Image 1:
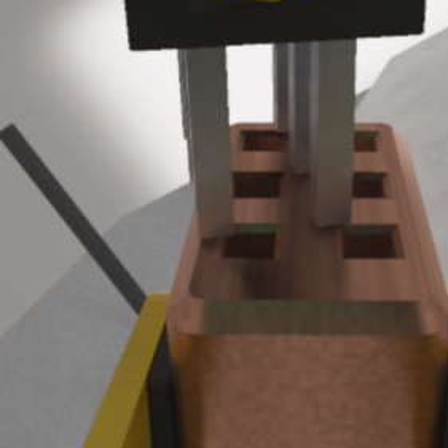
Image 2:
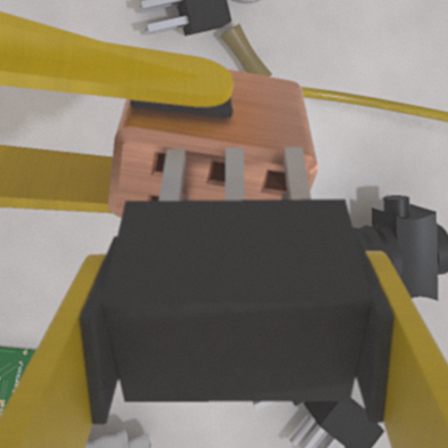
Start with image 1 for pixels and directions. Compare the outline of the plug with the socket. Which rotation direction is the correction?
Clockwise

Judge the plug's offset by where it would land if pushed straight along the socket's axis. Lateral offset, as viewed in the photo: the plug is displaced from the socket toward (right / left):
Left

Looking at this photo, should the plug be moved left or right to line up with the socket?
It should be moved right.

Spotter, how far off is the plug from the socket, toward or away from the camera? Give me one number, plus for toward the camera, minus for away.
-2.6 mm

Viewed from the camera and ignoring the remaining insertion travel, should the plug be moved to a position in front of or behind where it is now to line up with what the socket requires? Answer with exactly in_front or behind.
in_front

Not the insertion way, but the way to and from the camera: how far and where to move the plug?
2.6 mm closer to the camera
